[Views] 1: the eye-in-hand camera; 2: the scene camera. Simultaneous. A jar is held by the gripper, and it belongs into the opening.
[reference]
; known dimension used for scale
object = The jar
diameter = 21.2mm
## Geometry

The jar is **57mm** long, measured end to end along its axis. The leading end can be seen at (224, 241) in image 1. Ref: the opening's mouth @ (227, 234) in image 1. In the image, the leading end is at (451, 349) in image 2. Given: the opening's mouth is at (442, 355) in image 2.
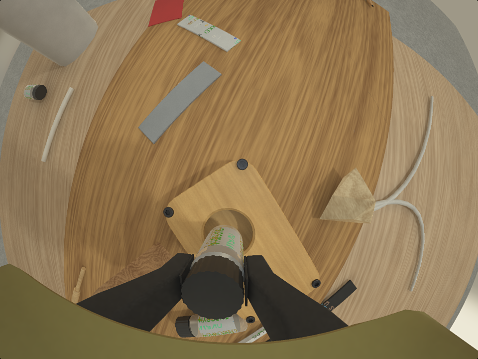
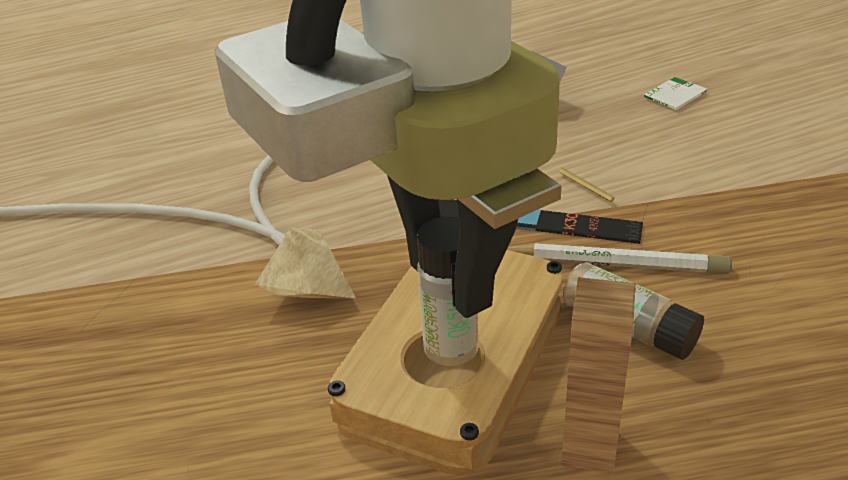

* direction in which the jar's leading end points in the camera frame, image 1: [0.00, 0.00, 1.00]

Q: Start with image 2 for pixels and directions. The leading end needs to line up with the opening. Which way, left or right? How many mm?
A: 3 mm left

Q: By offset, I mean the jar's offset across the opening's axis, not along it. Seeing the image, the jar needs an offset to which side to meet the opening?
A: The left
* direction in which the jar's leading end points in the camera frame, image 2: [0.06, 0.79, 0.61]
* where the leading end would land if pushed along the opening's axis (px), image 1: (225, 239)
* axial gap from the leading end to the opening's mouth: 3 mm

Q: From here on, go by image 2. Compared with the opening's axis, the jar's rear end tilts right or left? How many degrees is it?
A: 0°
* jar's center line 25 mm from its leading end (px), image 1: (220, 257)
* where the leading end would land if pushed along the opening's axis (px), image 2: (451, 355)
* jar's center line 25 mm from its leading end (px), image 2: (448, 302)
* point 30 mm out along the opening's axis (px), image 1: (224, 253)

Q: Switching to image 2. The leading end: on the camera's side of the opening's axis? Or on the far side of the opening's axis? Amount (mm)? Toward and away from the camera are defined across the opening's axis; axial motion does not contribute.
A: 0 mm

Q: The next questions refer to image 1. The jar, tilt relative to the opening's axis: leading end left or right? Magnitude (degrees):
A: 0°

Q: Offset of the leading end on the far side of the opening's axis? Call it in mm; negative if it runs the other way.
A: +3

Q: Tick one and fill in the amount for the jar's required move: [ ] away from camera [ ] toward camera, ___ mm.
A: Toward camera, 3 mm
